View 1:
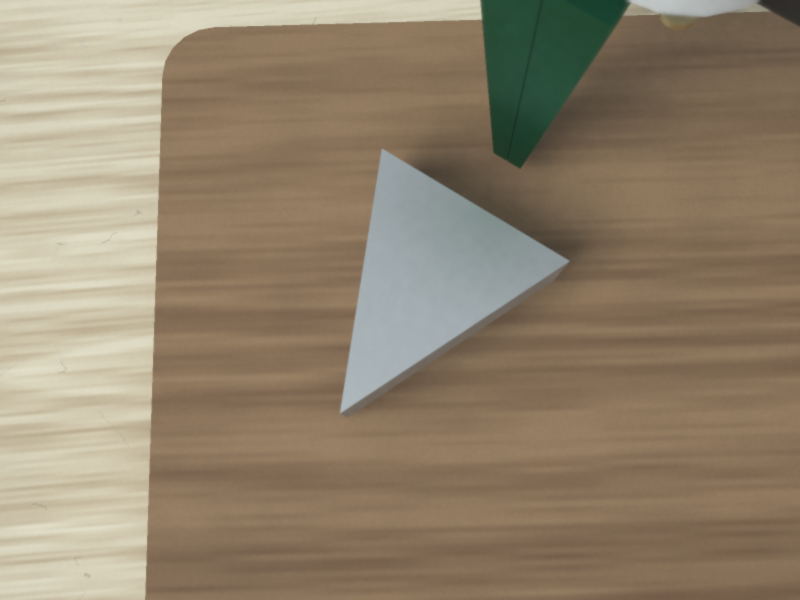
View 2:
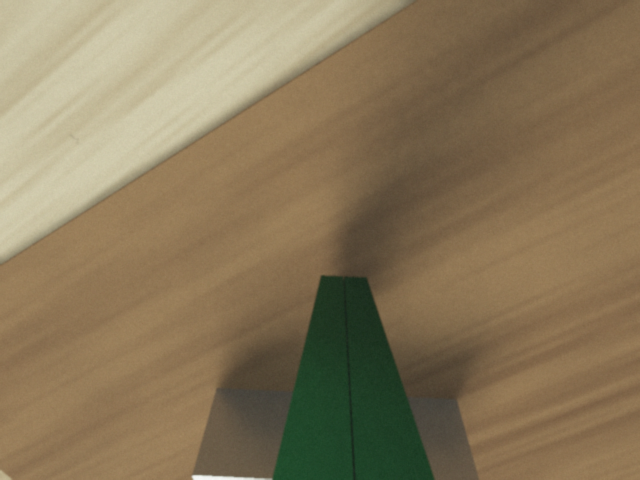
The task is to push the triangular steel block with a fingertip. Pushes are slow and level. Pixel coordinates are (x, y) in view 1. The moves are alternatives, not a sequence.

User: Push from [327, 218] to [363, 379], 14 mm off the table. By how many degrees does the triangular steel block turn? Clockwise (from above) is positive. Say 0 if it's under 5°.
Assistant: -15

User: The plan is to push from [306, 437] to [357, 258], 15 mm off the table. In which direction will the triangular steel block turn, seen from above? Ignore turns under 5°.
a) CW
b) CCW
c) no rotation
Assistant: c

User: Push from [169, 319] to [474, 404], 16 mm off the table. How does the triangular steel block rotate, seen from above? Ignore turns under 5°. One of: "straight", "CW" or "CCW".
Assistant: CCW

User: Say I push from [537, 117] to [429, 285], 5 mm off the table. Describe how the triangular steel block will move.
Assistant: It slides along with almost no turn.

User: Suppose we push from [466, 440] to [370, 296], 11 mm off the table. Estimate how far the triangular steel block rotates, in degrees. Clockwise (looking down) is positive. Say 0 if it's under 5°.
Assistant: 43

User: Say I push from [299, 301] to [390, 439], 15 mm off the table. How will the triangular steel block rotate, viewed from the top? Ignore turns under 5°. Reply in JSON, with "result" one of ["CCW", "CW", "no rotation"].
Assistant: {"result": "CCW"}

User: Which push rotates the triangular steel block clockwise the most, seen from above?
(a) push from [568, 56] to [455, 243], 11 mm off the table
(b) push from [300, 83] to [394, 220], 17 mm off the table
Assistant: (b)

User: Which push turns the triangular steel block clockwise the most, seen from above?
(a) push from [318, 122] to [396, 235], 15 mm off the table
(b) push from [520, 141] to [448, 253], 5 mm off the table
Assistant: (a)
